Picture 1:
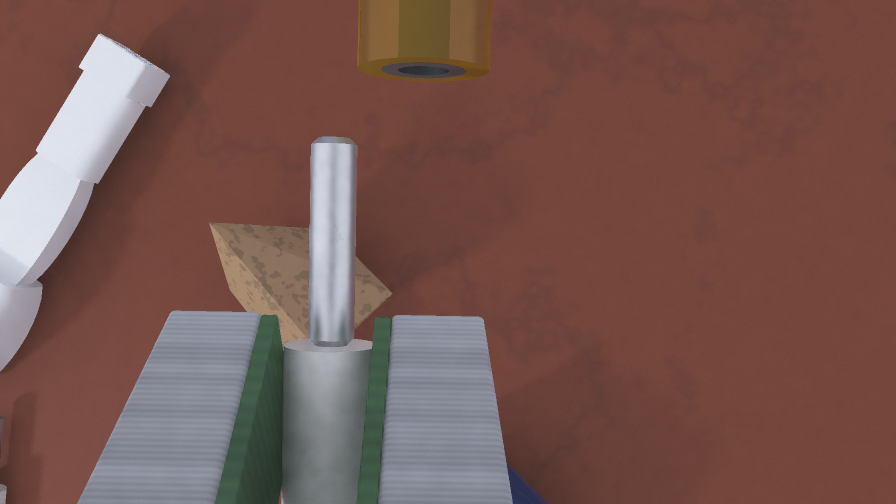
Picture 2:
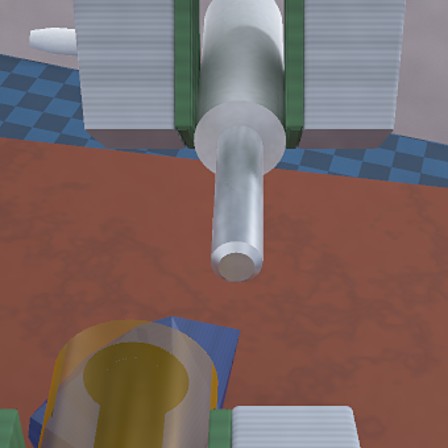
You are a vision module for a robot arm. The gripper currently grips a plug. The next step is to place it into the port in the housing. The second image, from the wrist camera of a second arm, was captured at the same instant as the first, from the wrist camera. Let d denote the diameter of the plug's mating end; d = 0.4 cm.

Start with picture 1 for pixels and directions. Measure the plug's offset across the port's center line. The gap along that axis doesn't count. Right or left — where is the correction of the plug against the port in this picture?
Right

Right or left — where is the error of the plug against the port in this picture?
Left

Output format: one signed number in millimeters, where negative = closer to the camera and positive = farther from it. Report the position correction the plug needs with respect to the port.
4.8

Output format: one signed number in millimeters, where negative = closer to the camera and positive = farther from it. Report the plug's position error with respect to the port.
-4.8
